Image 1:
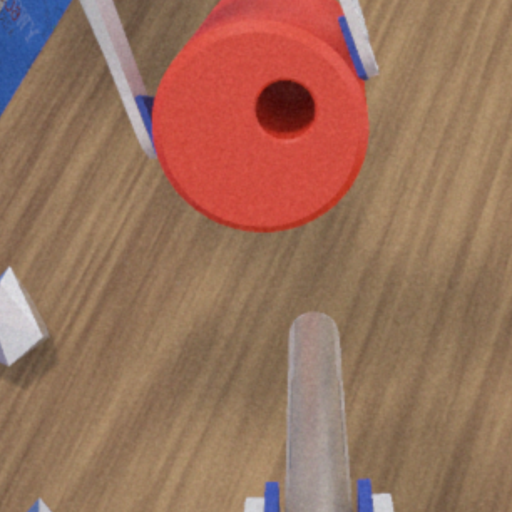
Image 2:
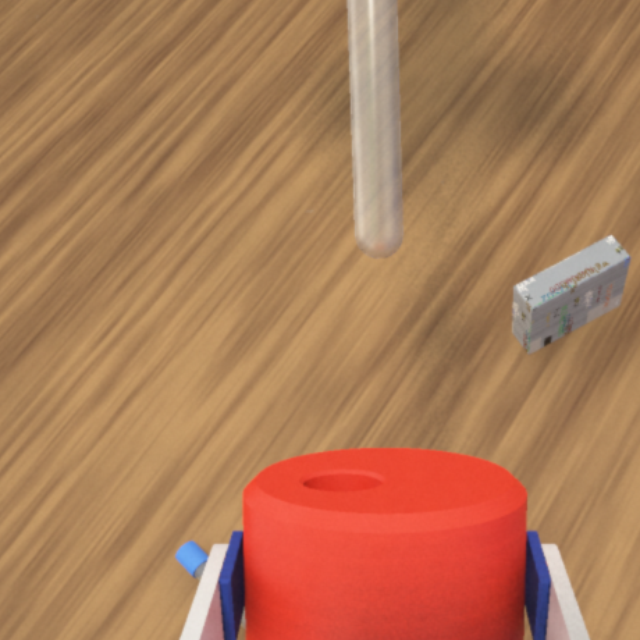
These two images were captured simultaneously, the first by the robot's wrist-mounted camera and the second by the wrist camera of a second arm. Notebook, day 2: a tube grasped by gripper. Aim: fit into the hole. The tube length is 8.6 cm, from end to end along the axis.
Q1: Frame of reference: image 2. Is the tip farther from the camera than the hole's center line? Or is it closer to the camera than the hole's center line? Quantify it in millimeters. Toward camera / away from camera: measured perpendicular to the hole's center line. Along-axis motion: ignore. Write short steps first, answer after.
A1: Image 2: tip at [379, 258], hole at [342, 479]
Image 1: tip at [313, 326], hole at [285, 110]
Let g be the gap along the axis, d the offset away from image 2's camera, and s the offset to the right in image 2
s ≈ 6.8 mm
In image 2 it looks 43.2 mm out along the axis: 0.97 g + 0.26 d - 0.01 s = 43.2
In image 1 it looks 39.2 mm out along the axis: 0.23 g + 0.8 d + 0.55 s = 39.2
Solving: g = 35.5 mm, d = 34.1 mm
Final answer: Farther, 34.1 mm
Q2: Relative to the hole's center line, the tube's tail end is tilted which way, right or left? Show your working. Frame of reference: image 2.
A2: Tip at [379, 258]
30 mm back along its center line: [375, 101]
If it were straight, that would be at [379, 101]
The difference has a component of 4.5 px left
At about 5.19 px/mm, that's 4.5 / 5.19 = 0.9 mm
Its tail end leans asin(0.9 / 30) = 2° that way, so its tip points right
Final answer: Left
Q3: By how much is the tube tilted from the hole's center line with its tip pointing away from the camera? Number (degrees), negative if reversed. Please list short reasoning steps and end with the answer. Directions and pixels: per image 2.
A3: Tip at [379, 258]
30 mm back along its center line: [375, 101]
If it were straight, that would be at [379, 101]
The difference has a component of 0.4 px farther from the camera
At about 0.88 px/mm, that's 0.4 / 0.88 = 0.5 mm
Its tail end leans asin(0.5 / 30) = 1° that way, so its tip points closer to the camera
Final answer: -1
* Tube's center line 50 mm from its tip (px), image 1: [317, 466]
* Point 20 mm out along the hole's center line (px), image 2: [341, 358]
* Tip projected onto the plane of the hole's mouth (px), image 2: [379, 436]
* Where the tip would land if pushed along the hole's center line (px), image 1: [317, 259]
